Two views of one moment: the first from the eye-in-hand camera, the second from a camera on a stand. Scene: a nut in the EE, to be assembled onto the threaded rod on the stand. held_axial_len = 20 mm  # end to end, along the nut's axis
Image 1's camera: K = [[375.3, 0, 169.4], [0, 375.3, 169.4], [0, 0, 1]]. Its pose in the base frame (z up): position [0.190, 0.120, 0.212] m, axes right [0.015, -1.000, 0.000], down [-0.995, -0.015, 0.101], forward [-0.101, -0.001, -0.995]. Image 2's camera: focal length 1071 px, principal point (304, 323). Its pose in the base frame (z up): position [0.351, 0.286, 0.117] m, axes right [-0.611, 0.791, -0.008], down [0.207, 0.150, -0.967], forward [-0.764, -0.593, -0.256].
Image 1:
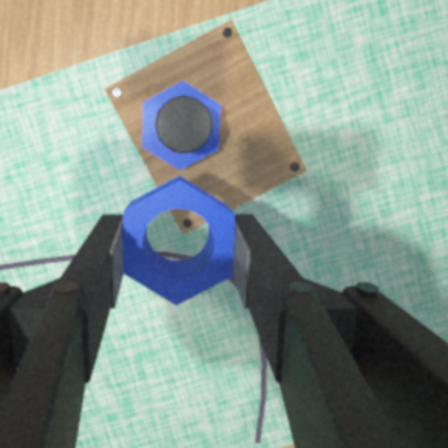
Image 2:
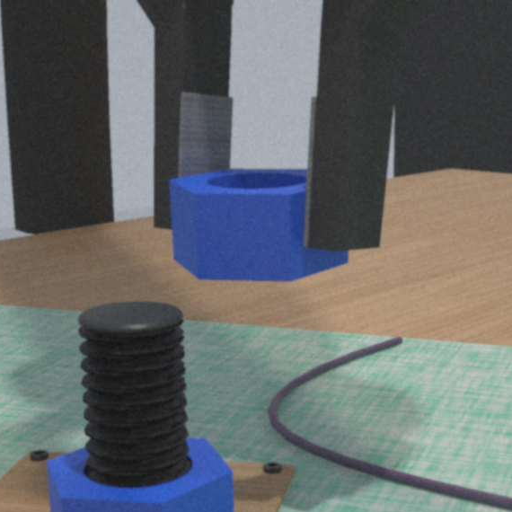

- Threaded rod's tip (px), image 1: (183, 124)
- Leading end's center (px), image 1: (177, 230)
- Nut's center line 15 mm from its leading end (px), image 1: (178, 239)
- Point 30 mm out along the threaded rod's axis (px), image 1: (187, 122)
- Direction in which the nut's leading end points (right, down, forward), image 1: [0.01, -0.07, 1.00]
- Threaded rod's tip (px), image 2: (130, 312)
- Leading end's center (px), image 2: (260, 262)
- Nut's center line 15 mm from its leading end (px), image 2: (258, 202)
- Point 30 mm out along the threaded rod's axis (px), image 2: (123, 176)
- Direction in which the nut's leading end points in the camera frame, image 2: [0.02, 0.96, 0.29]
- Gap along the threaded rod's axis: 0.005 m
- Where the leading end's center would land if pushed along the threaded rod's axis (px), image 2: (260, 280)
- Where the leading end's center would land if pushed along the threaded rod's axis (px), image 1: (177, 227)
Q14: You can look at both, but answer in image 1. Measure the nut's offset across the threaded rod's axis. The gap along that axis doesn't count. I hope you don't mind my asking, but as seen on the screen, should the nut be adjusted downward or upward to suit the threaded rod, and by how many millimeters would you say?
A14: Upward, 42 mm
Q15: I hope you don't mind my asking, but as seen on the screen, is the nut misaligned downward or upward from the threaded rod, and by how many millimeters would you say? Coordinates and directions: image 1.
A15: Downward, 42 mm
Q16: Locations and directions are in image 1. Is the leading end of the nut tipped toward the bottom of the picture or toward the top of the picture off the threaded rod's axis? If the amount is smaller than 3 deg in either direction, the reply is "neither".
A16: neither
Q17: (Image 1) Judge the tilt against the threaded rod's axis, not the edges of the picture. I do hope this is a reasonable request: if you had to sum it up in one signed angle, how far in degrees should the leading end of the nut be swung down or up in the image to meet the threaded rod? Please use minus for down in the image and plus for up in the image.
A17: +2°
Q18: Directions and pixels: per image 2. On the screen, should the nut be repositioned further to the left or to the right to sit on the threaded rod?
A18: It should be repositioned further to the left.
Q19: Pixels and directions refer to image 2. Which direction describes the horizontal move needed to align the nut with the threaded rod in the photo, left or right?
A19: Left
